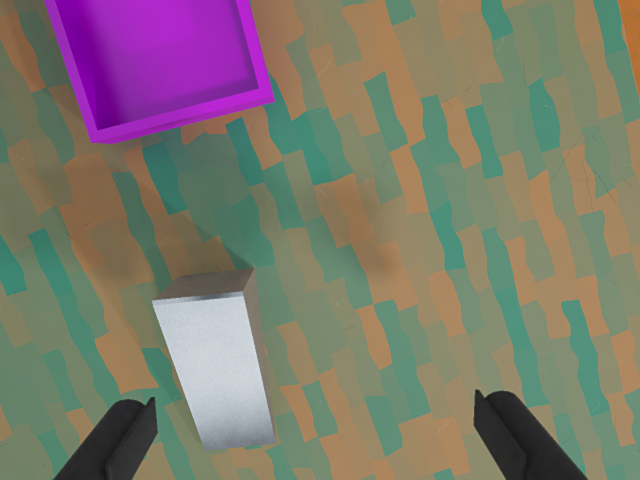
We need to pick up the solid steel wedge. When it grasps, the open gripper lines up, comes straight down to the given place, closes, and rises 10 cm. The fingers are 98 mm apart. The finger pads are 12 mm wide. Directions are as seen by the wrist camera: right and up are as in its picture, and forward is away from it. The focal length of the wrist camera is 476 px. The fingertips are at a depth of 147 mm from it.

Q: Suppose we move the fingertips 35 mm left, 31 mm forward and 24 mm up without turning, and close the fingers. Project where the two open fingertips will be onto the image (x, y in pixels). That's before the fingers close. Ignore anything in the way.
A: (90, 320) and (353, 314)

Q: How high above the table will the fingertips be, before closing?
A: 49 mm

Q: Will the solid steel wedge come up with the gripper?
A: No.

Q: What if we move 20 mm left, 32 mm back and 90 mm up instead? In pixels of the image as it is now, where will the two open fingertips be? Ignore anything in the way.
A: (26, 87) and (433, 82)

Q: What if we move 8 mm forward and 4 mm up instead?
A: (165, 393) and (466, 386)
